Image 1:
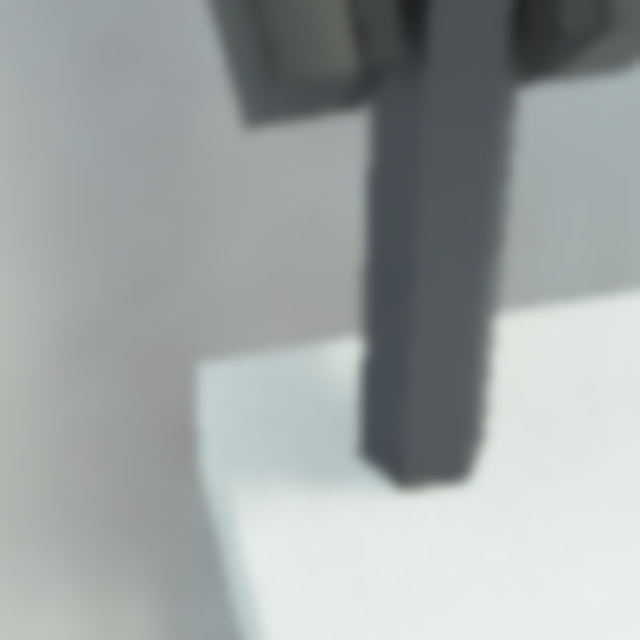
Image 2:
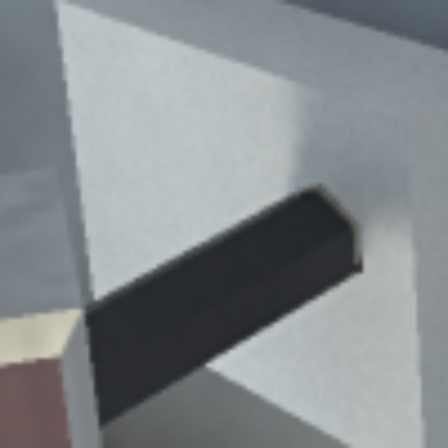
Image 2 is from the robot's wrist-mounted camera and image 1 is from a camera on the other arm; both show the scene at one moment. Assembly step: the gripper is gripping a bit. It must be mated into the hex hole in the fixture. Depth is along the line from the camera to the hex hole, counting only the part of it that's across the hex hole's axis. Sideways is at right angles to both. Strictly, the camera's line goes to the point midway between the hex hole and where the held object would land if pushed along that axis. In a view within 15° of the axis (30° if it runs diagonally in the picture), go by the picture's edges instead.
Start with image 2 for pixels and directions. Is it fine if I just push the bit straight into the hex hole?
Yes. It's lined up and straight, so slide it straight in.
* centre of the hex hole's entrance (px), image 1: (422, 442)
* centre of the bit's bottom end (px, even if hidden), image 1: (422, 440)
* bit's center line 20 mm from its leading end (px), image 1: (435, 242)
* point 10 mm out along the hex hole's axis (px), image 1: (428, 347)
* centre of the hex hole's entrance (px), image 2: (324, 232)
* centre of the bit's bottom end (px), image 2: (323, 233)
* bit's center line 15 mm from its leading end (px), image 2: (189, 309)
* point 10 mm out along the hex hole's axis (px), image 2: (237, 282)
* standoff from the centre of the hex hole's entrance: 0.1 mm
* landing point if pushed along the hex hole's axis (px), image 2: (324, 232)
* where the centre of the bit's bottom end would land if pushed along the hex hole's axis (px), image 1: (422, 442)
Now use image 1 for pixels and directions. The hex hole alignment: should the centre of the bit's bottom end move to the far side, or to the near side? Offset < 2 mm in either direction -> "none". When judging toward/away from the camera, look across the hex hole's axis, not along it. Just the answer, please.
none
